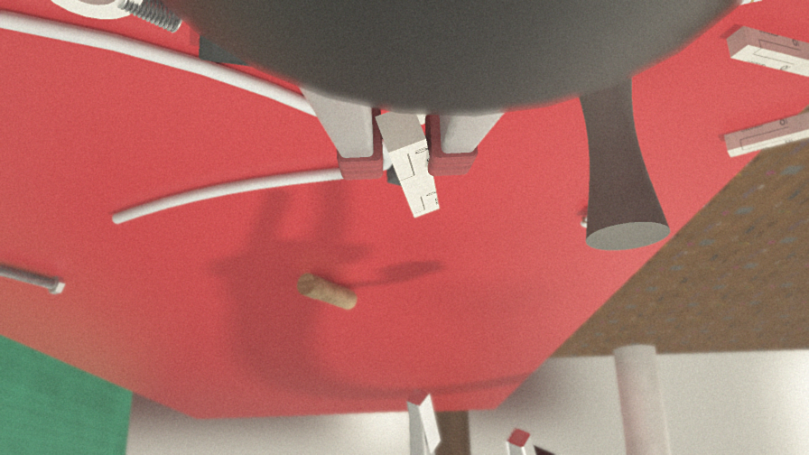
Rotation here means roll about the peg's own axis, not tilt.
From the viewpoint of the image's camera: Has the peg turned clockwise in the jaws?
no

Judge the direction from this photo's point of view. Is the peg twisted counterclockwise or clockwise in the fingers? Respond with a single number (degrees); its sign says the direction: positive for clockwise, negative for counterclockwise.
-16.8
